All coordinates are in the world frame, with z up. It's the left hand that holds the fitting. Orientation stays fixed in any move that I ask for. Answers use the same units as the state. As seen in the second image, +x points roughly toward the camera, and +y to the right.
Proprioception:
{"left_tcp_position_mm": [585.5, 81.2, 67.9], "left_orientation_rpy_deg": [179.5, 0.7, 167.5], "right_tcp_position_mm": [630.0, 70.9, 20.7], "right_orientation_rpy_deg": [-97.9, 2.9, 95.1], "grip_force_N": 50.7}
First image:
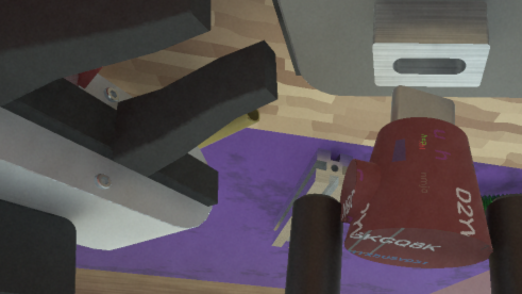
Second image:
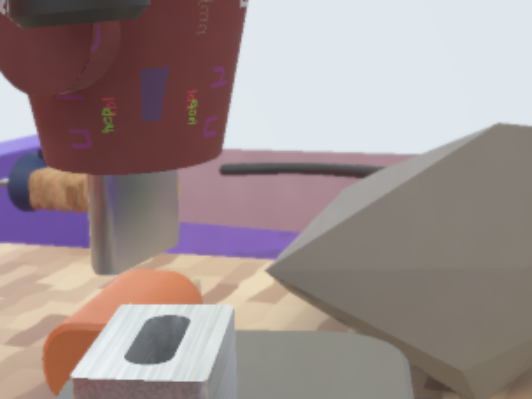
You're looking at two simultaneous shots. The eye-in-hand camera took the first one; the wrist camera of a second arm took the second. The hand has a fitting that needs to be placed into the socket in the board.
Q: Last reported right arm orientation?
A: [-97.9, 2.9, 95.1]
